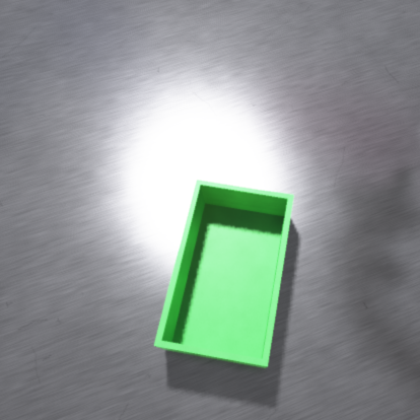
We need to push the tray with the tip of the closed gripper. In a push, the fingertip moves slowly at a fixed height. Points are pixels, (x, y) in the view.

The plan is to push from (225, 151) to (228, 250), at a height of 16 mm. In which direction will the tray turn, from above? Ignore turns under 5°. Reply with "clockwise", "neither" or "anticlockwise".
neither
